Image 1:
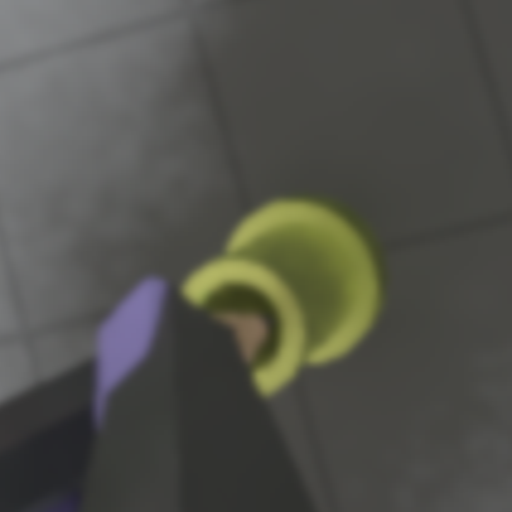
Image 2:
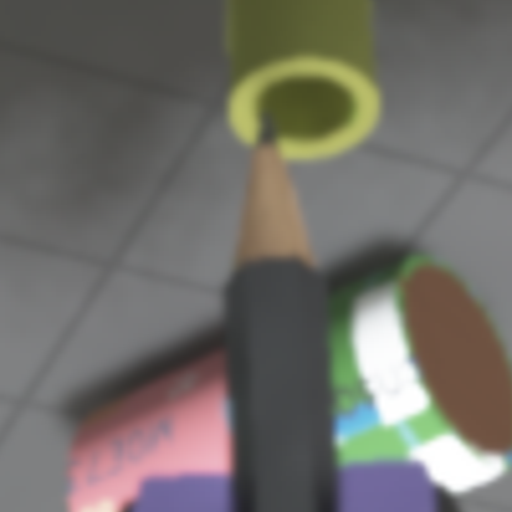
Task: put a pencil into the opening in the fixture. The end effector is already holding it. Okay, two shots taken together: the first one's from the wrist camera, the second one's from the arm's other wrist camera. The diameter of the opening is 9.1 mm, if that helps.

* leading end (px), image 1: (267, 320)
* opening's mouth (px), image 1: (238, 329)
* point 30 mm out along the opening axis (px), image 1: (131, 411)
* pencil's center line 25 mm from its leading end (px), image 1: (169, 375)
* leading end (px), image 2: (265, 114)
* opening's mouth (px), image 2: (304, 110)
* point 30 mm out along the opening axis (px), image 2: (319, 404)
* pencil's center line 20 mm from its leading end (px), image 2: (276, 312)
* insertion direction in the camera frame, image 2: [-0.04, -0.66, 0.75]
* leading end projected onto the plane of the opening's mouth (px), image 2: (264, 101)
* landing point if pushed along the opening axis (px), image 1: (271, 317)

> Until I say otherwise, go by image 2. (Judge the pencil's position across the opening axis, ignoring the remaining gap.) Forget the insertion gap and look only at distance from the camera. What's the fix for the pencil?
Move it away from the camera.

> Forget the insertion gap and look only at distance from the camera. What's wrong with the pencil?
Too close to the camera.

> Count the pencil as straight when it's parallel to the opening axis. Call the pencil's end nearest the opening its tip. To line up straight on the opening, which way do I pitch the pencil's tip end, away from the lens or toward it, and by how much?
Away from the lens, 3.5°

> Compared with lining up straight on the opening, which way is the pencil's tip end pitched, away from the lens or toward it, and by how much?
Toward the lens, 3.5°

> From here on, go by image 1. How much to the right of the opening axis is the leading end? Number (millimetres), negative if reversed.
+3.5

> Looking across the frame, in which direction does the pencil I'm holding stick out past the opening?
To the right.
